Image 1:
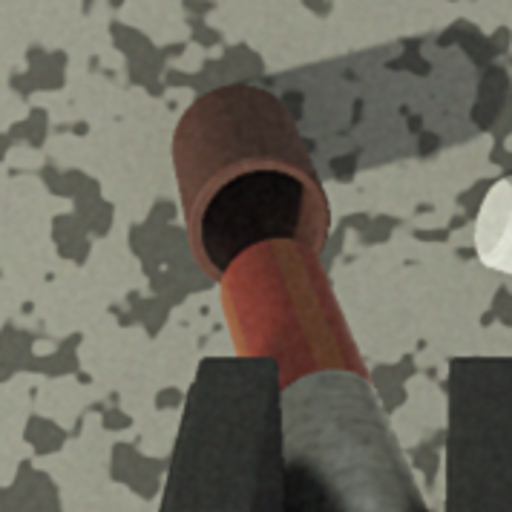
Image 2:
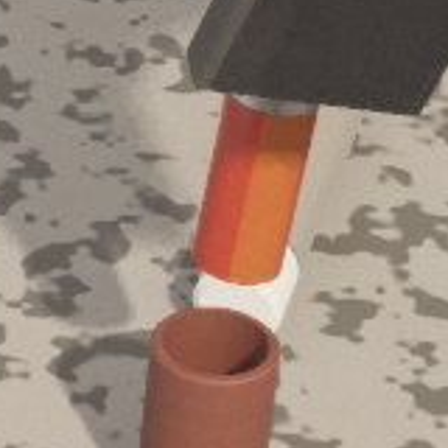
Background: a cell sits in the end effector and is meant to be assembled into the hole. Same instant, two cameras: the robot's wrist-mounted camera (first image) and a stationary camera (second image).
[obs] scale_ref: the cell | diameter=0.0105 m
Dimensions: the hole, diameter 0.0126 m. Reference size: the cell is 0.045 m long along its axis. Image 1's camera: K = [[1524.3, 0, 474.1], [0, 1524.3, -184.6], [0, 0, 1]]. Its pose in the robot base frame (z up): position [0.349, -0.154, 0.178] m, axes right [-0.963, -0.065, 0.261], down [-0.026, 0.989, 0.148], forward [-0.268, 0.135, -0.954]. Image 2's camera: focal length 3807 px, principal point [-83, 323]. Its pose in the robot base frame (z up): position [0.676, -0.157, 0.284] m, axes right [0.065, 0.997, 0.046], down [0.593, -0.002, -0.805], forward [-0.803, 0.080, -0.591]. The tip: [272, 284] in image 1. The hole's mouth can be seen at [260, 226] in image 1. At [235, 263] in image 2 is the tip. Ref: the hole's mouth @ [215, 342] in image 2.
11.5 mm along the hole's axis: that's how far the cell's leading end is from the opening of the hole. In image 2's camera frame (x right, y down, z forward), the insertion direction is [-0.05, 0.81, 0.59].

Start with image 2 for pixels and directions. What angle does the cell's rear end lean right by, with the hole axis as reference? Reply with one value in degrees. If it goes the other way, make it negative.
5.2
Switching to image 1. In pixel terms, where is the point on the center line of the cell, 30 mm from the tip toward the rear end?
[344, 482]
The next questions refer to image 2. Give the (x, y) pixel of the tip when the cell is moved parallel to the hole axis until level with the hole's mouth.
[226, 344]
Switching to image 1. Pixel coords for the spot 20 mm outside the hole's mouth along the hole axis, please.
[287, 312]
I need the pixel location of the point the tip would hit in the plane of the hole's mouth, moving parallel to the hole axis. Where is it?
[257, 236]
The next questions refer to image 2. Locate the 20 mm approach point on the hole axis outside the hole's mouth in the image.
[232, 200]
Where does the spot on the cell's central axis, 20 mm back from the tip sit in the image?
[270, 110]
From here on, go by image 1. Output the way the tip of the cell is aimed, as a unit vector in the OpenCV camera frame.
[-0.32, -0.25, 0.91]
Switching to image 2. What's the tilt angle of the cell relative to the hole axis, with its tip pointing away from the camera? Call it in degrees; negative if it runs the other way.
-5.0
